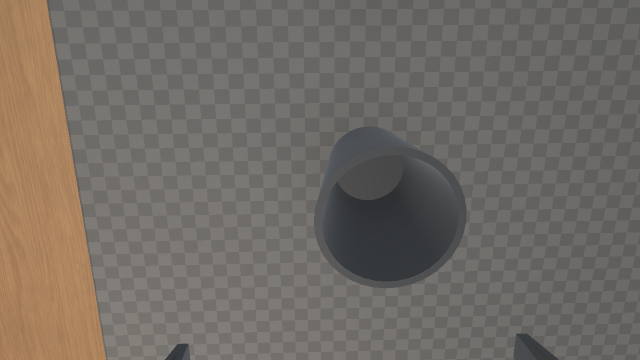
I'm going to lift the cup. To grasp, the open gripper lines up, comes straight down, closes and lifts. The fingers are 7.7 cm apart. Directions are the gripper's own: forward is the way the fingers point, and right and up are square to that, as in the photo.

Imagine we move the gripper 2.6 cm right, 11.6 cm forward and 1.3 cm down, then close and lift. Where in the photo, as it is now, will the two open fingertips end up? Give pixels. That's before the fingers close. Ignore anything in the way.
[302, 211] and [470, 207]

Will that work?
Yes

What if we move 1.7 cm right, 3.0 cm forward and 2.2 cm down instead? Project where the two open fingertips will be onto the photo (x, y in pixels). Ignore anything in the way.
[273, 351] and [525, 344]
